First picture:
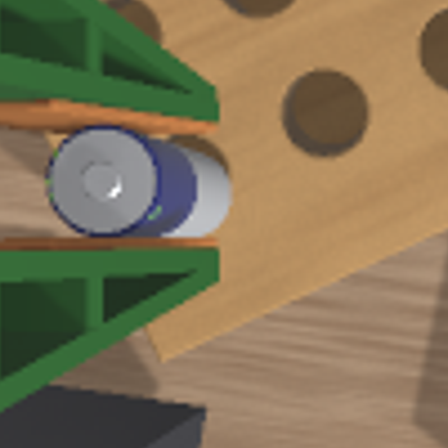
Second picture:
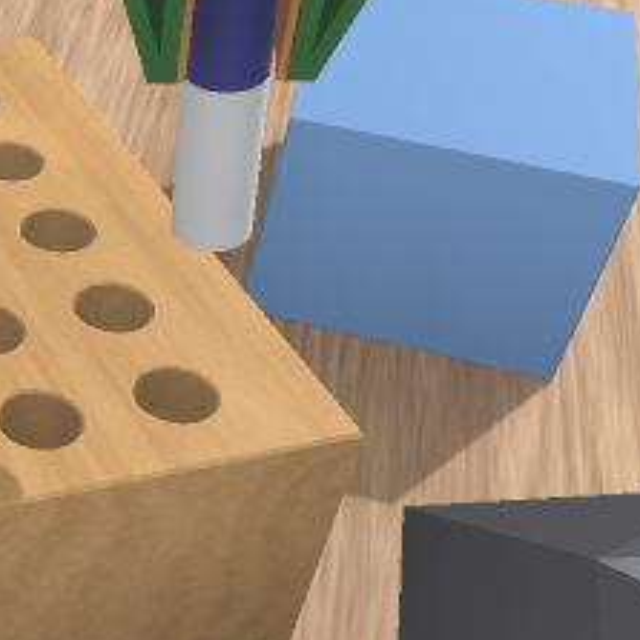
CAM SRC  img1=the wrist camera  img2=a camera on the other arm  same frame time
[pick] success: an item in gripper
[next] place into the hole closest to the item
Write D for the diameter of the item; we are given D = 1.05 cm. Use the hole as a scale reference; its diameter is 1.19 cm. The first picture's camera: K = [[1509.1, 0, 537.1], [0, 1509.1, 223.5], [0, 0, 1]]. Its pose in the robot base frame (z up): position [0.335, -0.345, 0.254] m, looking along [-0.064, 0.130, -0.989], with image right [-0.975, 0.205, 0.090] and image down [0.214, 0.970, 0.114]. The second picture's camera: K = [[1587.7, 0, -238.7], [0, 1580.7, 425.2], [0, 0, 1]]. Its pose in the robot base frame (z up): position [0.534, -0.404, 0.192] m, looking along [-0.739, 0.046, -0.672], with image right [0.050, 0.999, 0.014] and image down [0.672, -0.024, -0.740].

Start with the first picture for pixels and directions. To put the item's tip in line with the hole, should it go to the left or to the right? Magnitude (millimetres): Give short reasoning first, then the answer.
Tip at x=187, y=194, hole at x=184, y=177
Gap along the axis ≈ 25.5 mm
Pushed straight in, it lands at x=213, y=177
Its miss has a component of 29.4 px to the right
Scale that way ≈ 7.43 px/mm
Offset = 29.4 / 7.43 = 4.0 mm
=> left, 4.0 mm
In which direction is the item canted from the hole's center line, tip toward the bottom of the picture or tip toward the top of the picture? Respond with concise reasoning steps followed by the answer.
Tip at x=187, y=194
30 mm back along its center line: x=135, y=186
If it were straight, that would be at x=146, y=223
The difference has a component of 36.9 px toward the top of the picture
At about 9.91 px/mm, that's 36.9 / 9.91 = 3.7 mm
Its tail end leans asin(3.7 / 30) = 7° that way, so its tip points toward the bottom of the picture
=> down
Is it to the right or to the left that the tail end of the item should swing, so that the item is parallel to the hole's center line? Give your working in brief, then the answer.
Tip at x=187, y=194
30 mm back along its center line: x=135, y=186
If it were straight, that would be at x=146, y=223
The difference has a component of 10.1 px to the left
At about 10.15 px/mm, that's 10.1 / 10.15 = 1.0 mm
Its tail end leans asin(1.0 / 30) = 2° that way, so its tip points to the right
=> right
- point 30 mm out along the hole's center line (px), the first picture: x=148, y=198
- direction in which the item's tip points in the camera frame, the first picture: [-0.06, 0.01, 1.00]
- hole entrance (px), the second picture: x=175, y=393
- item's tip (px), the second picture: x=210, y=230
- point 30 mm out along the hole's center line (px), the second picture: x=219, y=219
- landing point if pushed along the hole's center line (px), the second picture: x=174, y=375
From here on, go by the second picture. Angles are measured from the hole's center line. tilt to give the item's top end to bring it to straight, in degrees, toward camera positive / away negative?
-3°
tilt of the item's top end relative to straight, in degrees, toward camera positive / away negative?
+3°
